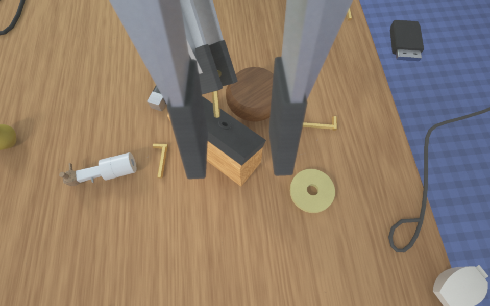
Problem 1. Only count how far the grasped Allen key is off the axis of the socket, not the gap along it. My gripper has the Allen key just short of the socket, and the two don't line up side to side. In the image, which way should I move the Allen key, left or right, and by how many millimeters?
Right, 7.3 mm
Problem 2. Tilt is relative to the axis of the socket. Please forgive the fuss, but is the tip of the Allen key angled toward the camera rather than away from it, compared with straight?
Yes
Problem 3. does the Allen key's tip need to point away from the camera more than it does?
yes
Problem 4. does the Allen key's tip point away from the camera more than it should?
no
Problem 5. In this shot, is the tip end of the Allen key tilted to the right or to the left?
It's tilted to the right.
